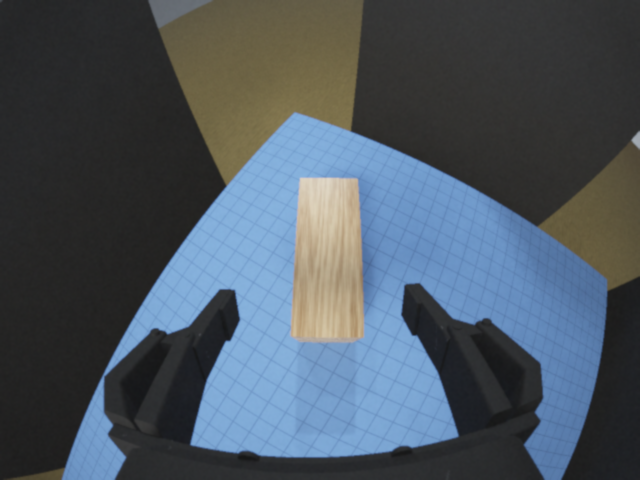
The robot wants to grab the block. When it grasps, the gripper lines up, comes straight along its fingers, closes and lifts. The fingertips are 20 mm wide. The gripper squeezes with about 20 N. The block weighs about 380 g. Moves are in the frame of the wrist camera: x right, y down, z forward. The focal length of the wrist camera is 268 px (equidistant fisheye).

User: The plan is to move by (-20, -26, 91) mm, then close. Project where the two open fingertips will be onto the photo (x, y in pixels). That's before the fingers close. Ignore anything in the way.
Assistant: (246, 252) and (349, 249)

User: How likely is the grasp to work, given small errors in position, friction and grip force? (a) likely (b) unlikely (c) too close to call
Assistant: b

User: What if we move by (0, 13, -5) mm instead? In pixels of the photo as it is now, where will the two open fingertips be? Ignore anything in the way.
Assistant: (236, 329) and (403, 324)

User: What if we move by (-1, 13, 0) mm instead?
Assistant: (237, 325) and (399, 321)
